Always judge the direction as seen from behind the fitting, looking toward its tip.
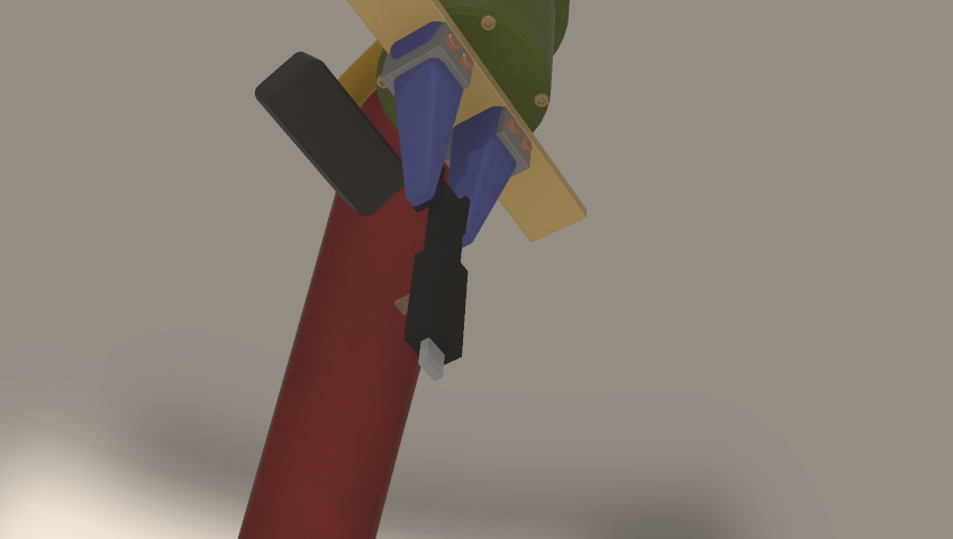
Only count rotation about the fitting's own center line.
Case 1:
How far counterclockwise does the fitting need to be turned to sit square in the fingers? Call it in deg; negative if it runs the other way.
0.0
